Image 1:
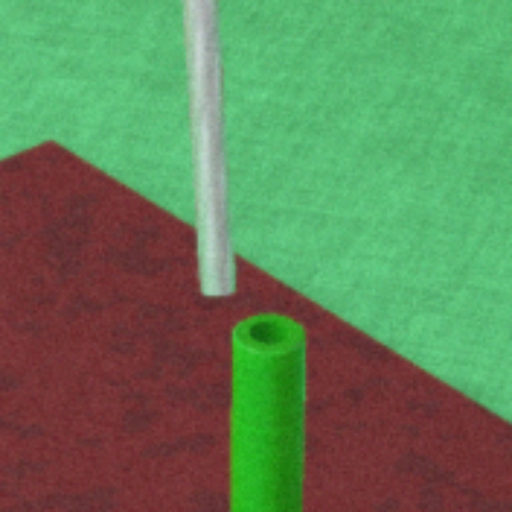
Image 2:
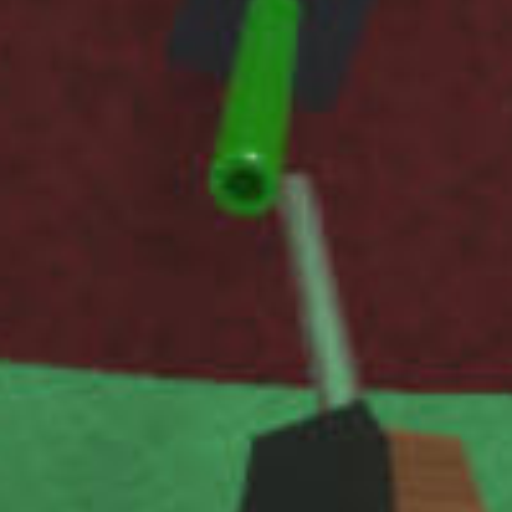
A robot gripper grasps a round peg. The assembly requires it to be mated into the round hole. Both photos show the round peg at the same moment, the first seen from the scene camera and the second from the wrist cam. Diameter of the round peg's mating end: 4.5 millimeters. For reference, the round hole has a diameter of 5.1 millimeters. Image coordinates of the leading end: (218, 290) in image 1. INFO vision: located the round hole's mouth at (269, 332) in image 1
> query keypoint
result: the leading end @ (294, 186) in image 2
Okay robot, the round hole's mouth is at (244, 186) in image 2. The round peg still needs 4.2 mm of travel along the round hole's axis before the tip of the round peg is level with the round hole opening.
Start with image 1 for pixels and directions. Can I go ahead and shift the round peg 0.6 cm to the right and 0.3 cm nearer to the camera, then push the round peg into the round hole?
Not yet. Swing the round peg's rear end 3.5° to the right and 8.3° nearer to the camera, pivoting on its leading end. Then make that move, and push it straight in.
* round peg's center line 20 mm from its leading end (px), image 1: (209, 143)
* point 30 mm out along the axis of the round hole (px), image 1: (271, 125)
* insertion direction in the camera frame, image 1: [0.03, 0.86, 0.50]
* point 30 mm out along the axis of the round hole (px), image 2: (223, 323)
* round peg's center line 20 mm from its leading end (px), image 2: (314, 283)
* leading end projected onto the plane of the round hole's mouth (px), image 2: (296, 170)
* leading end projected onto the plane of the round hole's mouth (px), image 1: (218, 318)
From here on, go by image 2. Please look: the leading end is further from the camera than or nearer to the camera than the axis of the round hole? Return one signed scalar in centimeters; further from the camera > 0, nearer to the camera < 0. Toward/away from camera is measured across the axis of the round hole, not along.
-0.3
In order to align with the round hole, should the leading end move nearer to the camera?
no
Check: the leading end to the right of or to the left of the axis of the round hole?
right
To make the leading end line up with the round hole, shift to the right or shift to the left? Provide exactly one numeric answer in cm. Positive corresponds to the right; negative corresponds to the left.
-0.6
